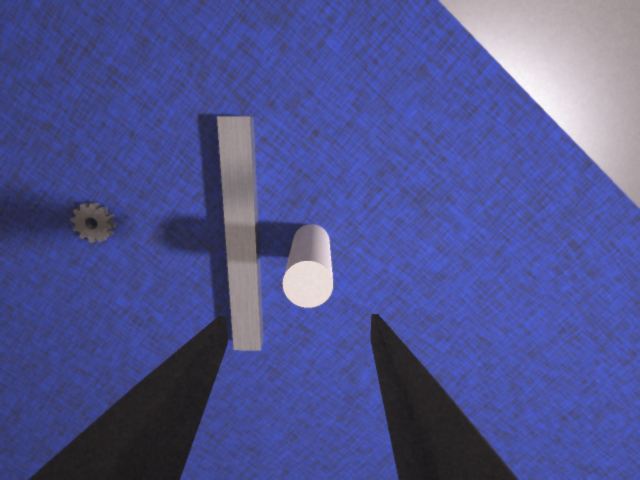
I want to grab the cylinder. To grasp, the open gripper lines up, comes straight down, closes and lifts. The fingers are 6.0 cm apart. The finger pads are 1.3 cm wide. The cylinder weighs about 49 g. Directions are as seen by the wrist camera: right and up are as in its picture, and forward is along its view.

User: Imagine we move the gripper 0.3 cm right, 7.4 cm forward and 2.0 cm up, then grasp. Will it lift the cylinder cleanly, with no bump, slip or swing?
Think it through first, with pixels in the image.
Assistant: Open fingertips: [262, 267] and [359, 266]
Their height above the table: 6.4 cm
Way in: clear.
The fingers overlap it by 2.2 cm from their tips.
Width at the pads: 2.8 cm
Once gripped, the pads press on it head-on.
Weight: about 49 g
Center of mass: [309, 259], 0.2 cm horizontally from the middle of where it's gripped
The pads can hold that.
Answer: Yes.
